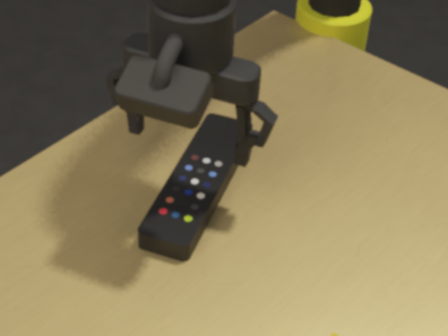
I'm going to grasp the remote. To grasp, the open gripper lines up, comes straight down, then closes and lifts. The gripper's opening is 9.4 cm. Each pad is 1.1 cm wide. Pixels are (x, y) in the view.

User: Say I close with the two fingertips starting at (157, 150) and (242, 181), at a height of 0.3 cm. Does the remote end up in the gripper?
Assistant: Yes
